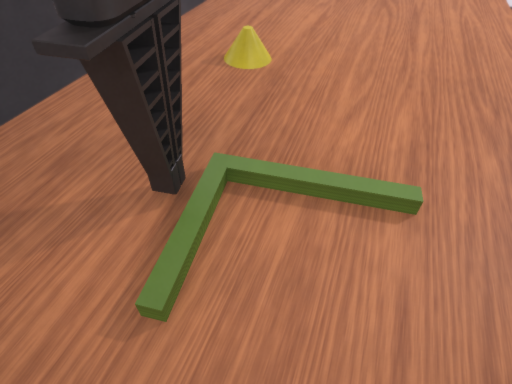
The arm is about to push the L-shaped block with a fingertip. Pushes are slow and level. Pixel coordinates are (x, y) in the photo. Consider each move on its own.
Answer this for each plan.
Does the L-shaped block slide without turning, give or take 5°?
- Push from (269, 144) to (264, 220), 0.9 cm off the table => Yes.
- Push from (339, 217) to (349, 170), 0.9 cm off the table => No.
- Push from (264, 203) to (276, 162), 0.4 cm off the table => Yes.
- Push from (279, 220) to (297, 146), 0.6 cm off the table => No.
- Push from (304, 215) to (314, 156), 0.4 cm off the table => No.
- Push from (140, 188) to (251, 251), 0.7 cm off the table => No.
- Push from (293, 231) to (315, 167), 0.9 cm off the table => No.
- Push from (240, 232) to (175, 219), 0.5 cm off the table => No.
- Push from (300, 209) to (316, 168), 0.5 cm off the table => No.
